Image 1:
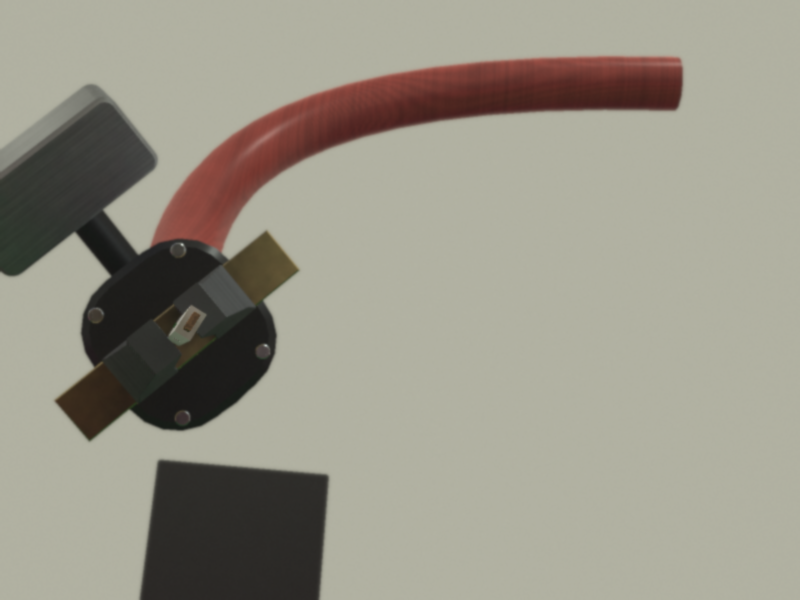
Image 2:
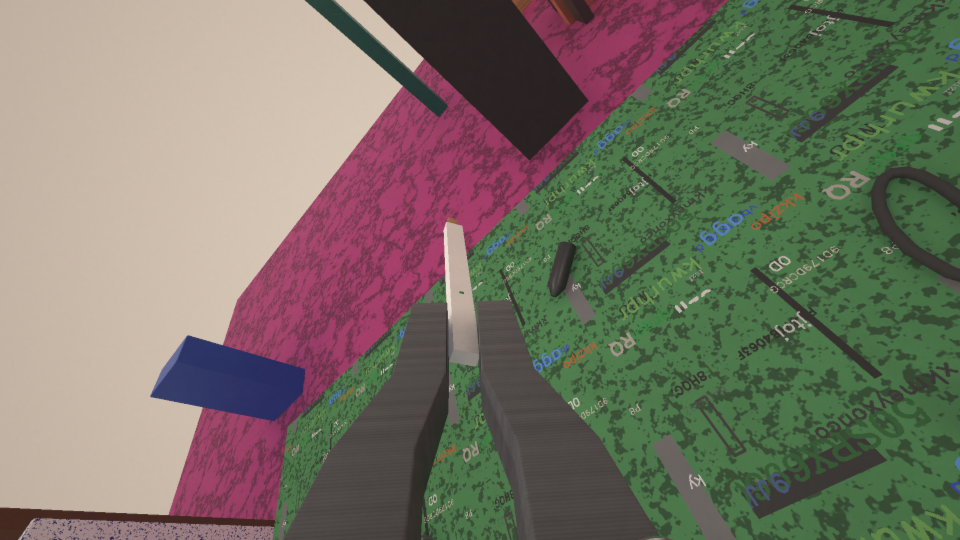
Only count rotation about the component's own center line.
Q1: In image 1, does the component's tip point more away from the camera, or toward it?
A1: Toward
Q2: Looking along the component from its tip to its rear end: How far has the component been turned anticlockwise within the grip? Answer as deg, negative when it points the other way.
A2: +18.4
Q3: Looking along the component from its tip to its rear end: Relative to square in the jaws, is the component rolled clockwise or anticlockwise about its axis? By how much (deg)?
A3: 18.4 degrees anticlockwise
